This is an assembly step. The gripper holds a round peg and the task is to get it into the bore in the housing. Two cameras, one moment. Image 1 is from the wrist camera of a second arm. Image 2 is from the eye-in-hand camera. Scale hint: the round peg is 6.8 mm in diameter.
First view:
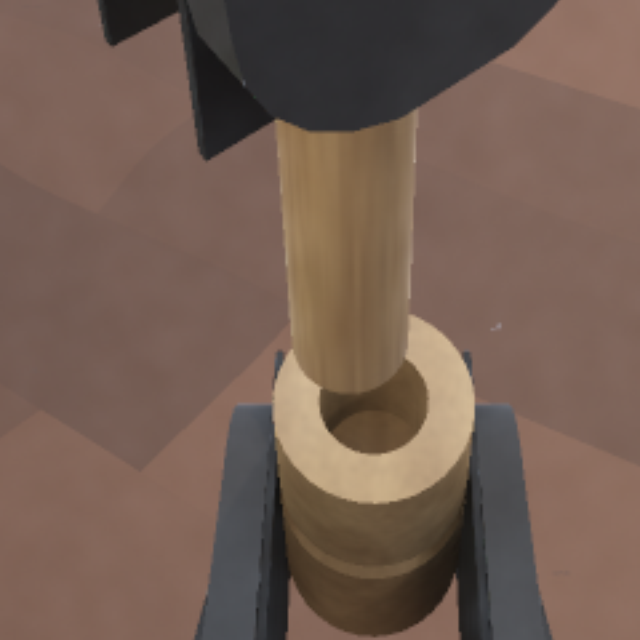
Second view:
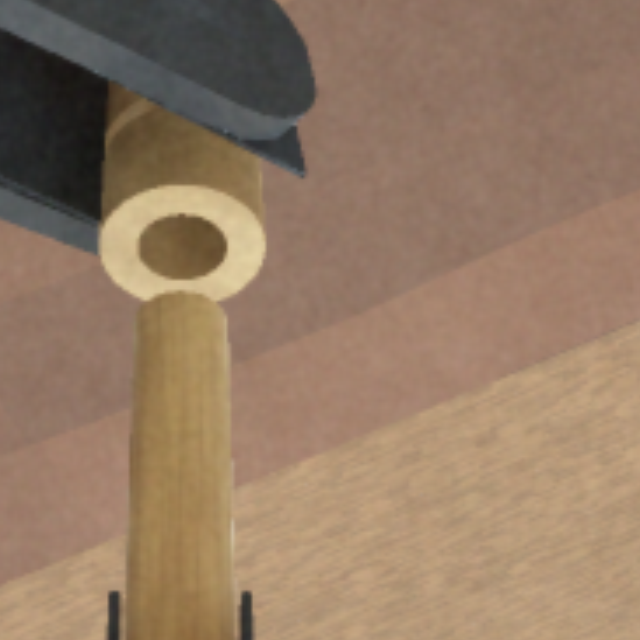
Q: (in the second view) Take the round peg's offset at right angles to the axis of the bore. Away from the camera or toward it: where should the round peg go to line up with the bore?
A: Away from it
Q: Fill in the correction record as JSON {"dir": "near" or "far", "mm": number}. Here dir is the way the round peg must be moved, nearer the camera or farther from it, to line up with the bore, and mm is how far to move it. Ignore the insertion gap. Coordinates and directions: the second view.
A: {"dir": "far", "mm": 1.9}
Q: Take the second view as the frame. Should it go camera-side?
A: No.
